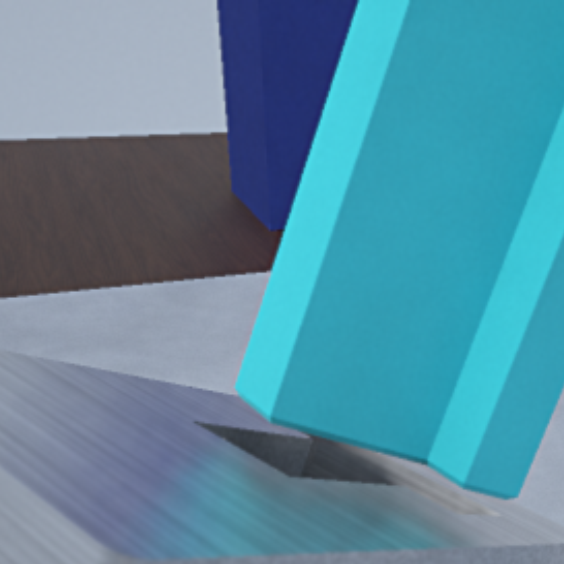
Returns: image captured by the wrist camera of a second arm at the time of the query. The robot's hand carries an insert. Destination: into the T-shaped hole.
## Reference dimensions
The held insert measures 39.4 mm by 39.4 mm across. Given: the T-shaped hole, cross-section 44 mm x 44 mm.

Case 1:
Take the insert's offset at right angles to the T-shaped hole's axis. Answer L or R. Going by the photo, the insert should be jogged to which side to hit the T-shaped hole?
L
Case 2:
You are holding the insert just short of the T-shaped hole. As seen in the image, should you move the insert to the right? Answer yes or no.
No
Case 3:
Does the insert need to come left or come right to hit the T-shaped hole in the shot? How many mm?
Left, 2.6 mm
